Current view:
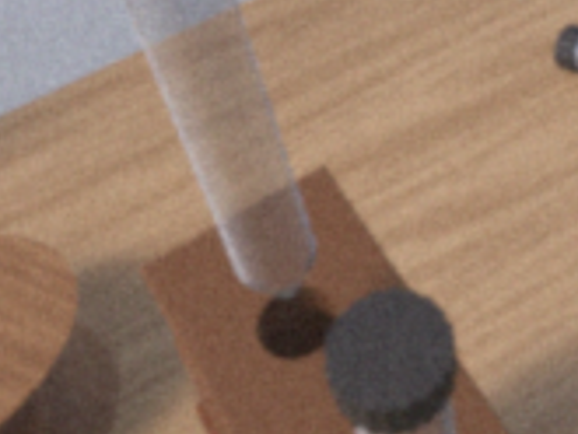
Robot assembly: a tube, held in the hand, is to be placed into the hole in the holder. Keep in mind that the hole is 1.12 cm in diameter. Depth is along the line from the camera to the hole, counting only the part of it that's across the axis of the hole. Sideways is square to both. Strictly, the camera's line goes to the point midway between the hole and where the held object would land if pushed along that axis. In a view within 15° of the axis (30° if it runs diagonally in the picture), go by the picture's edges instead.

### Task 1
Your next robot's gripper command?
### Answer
It's lined up and straight, so slide it straight in.
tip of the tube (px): (288, 289)
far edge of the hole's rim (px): (286, 288)
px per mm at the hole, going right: 7.5
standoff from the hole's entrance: 9.5 mm
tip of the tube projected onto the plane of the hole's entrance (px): (298, 323)
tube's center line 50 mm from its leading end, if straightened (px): (217, 58)
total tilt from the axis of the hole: 1.6°
